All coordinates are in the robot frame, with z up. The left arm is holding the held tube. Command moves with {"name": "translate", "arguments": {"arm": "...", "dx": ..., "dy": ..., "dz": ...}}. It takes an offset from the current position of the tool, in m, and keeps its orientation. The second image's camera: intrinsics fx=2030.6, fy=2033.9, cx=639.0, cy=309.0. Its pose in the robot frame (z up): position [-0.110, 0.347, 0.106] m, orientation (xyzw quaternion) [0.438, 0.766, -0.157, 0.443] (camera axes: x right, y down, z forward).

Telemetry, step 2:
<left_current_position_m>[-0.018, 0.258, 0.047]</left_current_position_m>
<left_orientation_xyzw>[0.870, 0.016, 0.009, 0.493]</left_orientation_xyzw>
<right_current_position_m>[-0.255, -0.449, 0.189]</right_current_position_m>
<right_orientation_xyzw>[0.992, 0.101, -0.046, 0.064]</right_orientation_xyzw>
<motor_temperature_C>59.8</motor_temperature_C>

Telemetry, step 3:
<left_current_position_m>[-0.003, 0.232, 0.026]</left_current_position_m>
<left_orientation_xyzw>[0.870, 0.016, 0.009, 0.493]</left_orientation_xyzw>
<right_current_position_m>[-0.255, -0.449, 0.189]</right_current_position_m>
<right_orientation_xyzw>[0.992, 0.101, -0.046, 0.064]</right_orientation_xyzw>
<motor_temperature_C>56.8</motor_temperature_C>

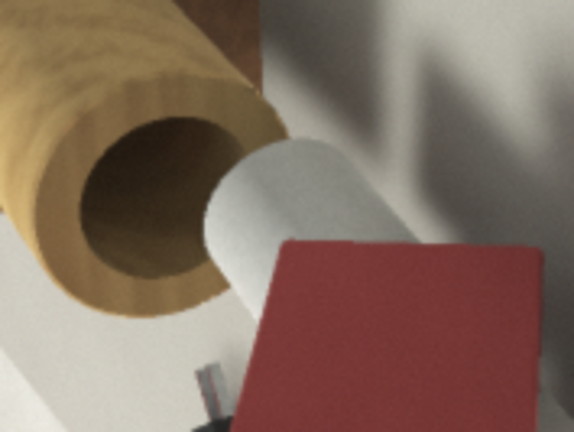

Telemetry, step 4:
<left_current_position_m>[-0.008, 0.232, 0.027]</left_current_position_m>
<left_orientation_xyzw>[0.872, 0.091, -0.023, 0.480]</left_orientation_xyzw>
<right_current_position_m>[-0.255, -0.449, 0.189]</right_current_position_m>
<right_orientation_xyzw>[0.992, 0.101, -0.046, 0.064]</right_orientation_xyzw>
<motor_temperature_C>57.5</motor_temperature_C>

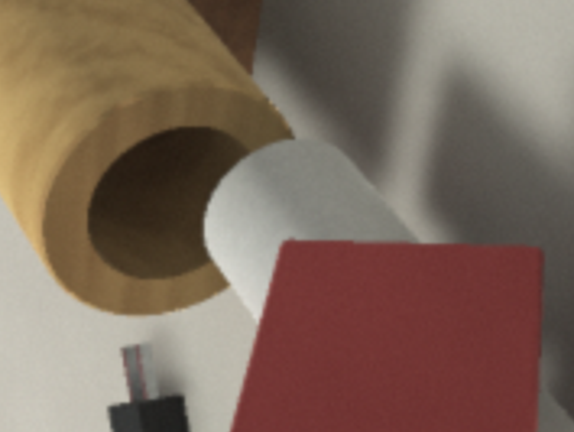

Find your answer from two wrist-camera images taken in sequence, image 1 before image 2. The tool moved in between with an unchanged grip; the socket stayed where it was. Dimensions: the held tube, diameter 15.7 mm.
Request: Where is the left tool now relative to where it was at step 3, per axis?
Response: [-0.005, 0.000, 0.001]
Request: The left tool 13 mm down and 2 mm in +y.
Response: {"name": "translate", "arguments": {"arm": "left", "dx": 0.000, "dy": 0.002, "dz": -0.013}}
